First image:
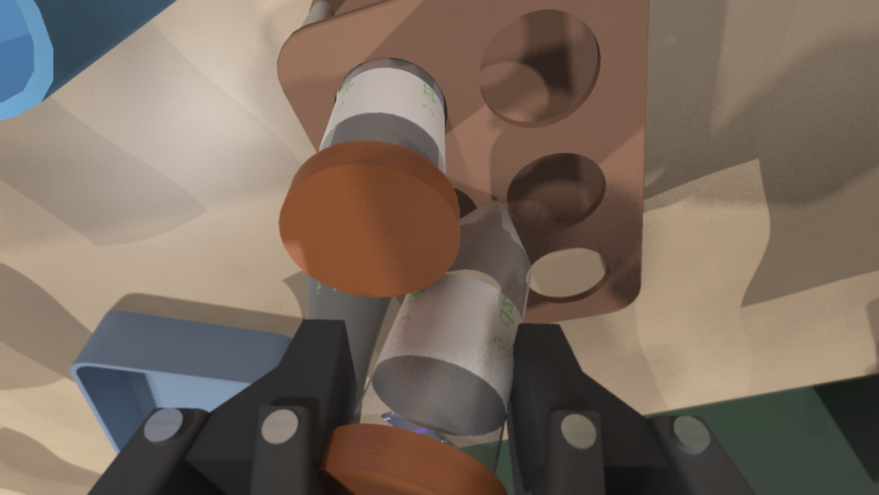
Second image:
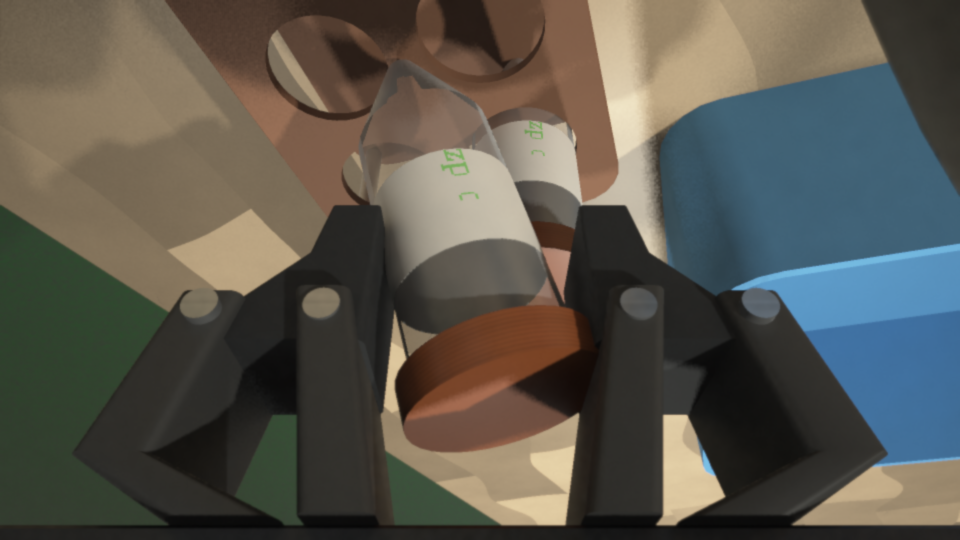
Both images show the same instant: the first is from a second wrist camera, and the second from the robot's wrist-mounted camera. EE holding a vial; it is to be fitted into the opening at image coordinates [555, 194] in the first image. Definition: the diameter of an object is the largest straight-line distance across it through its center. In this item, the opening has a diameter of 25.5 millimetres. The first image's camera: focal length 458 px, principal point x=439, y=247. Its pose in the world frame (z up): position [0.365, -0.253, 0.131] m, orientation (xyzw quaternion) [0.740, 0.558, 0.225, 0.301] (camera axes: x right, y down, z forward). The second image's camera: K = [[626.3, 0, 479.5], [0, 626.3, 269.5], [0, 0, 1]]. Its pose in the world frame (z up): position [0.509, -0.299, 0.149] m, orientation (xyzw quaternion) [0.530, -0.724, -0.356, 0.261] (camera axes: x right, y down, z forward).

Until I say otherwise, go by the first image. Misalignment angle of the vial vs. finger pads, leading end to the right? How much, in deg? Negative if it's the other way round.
15
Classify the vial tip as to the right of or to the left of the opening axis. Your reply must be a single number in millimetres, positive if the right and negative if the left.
-16.0
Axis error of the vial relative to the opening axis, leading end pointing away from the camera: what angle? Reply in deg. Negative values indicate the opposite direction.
6
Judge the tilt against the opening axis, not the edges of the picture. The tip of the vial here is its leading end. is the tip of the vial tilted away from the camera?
yes
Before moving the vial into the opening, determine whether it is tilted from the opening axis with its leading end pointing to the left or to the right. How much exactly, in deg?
14° right
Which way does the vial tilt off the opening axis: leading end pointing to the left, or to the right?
right
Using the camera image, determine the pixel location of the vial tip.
x=494, y=210
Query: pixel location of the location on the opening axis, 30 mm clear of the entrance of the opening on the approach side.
x=580, y=280
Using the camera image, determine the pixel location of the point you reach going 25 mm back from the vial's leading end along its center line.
x=474, y=277
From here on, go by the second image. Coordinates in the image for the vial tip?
x=401, y=72
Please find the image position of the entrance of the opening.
x=328, y=72
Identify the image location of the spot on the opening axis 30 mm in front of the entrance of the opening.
x=303, y=171
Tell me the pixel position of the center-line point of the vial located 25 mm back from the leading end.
x=428, y=155
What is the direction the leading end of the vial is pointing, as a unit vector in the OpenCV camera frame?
[-0.26, -0.78, 0.57]
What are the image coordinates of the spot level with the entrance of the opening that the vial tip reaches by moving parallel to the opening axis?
x=403, y=61
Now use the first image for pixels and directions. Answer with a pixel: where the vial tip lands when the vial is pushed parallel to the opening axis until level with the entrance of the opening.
x=493, y=201
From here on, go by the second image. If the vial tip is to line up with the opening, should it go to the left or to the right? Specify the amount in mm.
14.5 mm left
